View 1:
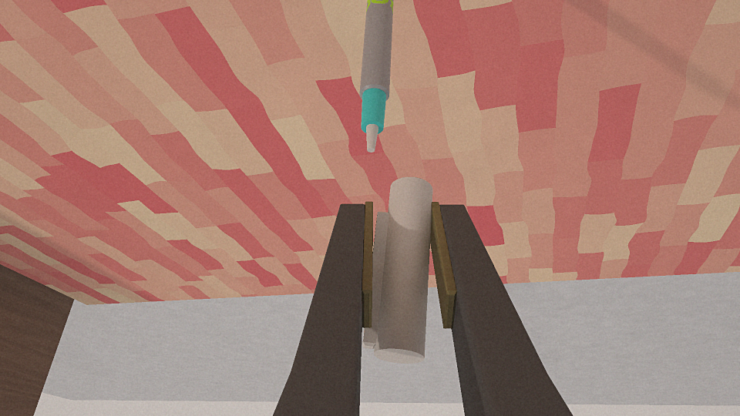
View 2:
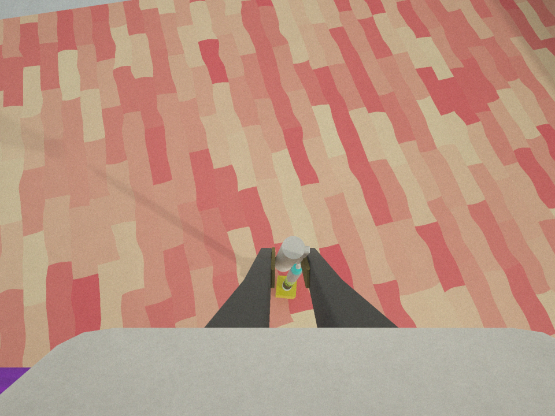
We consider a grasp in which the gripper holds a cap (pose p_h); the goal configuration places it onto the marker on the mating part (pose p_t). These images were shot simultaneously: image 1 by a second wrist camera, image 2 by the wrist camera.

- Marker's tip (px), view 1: [370, 150]
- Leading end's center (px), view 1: [411, 188]
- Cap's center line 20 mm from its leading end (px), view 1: [405, 269]
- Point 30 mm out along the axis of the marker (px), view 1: [363, 266]
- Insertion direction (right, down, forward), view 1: [0.06, -0.86, 0.50]
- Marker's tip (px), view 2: [299, 264]
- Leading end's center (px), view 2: [283, 262]
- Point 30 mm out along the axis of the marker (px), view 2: [306, 252]
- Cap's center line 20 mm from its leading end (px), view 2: [287, 255]
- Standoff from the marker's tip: 11 mm
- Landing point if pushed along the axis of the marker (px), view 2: [281, 266]
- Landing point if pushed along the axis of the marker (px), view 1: [412, 148]

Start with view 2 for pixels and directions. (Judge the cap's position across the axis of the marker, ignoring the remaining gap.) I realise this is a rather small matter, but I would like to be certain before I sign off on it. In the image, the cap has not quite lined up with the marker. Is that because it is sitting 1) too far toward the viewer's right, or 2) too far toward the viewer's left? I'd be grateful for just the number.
2

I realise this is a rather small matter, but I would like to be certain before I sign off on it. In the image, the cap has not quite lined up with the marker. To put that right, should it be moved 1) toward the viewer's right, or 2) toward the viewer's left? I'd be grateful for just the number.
1

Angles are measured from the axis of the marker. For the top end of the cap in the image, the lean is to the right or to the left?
right

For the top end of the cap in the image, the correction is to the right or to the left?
left

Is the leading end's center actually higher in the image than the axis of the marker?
No

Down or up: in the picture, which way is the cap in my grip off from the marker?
down

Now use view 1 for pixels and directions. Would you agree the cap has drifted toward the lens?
Yes

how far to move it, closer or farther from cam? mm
farther, 1 mm

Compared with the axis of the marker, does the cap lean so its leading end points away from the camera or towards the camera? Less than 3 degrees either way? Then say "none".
none
